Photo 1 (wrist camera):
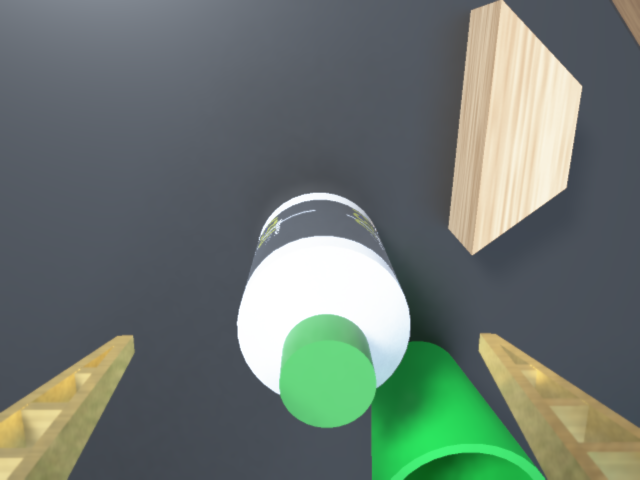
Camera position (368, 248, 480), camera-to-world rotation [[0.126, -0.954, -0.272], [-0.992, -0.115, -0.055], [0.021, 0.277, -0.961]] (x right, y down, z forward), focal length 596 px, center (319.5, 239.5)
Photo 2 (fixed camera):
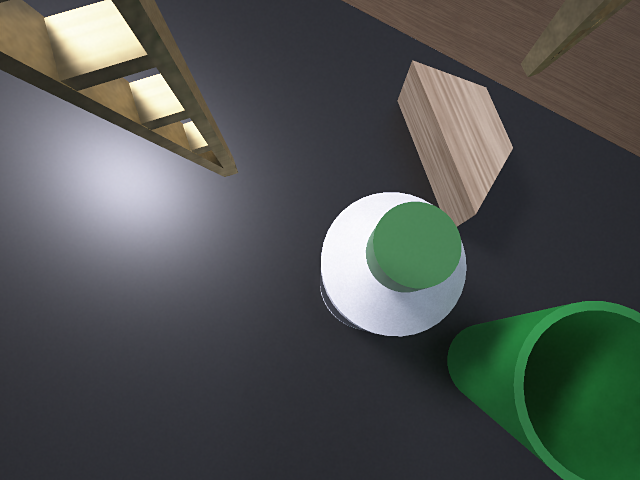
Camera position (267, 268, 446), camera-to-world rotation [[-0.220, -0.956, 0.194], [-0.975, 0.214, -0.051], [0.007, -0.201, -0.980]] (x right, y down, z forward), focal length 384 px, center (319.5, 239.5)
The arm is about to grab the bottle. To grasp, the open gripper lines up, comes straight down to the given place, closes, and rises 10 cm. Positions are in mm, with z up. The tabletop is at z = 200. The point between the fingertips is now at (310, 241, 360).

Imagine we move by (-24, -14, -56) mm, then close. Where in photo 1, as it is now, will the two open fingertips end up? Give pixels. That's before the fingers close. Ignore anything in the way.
(224, 339) and (460, 338)

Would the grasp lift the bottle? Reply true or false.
true

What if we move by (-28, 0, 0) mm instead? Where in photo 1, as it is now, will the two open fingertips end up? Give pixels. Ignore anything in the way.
(129, 453) and (455, 449)

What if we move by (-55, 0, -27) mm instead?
(152, 473) and (415, 470)

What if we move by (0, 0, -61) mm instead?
(187, 258) and (426, 257)

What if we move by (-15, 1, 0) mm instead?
(127, 403) and (463, 400)

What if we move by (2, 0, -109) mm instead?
(211, 215) and (404, 215)
